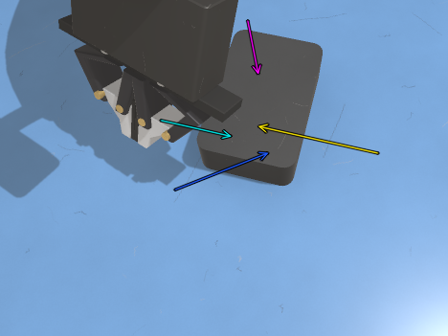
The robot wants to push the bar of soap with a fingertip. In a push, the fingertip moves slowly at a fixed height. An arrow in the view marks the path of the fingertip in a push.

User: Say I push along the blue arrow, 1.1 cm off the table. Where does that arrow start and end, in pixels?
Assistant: From (175, 189) to (267, 153)

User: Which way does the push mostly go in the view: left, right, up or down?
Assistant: right

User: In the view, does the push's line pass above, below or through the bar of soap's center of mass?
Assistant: Below it

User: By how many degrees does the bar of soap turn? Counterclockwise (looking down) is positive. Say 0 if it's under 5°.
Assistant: 22
